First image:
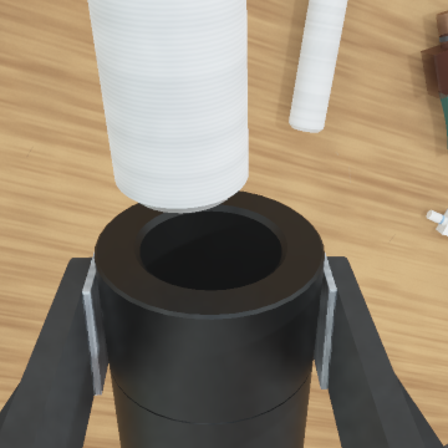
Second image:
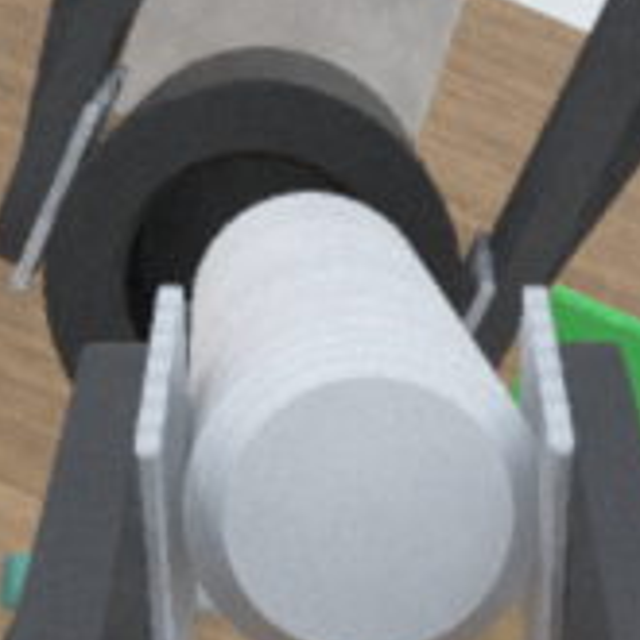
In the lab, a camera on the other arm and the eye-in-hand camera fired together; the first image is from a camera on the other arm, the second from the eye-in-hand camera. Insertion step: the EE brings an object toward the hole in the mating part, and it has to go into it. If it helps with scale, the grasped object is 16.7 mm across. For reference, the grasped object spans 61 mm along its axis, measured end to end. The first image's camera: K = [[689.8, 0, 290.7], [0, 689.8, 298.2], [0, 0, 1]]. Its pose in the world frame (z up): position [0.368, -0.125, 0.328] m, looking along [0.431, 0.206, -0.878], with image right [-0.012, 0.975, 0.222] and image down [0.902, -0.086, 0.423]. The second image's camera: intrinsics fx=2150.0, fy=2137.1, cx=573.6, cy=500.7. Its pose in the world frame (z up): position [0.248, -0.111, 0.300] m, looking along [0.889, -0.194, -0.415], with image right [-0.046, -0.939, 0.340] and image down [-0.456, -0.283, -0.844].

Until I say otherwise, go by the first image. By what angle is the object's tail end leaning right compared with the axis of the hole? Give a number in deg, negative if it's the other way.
-2
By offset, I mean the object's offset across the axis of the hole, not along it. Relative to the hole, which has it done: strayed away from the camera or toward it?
toward
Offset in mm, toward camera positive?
2.1 mm
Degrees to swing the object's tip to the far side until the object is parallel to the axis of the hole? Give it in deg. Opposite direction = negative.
-1
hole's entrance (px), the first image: (211,243)
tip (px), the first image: (183,185)
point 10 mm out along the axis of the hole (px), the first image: (210,180)
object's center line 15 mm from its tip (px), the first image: (174,70)
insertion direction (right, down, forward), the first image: [-0.06, 0.78, 0.62]
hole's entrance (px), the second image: (255,290)
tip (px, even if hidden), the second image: (310,305)
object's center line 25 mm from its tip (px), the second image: (328,370)
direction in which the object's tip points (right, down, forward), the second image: [-0.16, -0.25, 0.96]
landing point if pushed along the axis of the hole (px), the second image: (309,283)
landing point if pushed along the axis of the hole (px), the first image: (185,252)
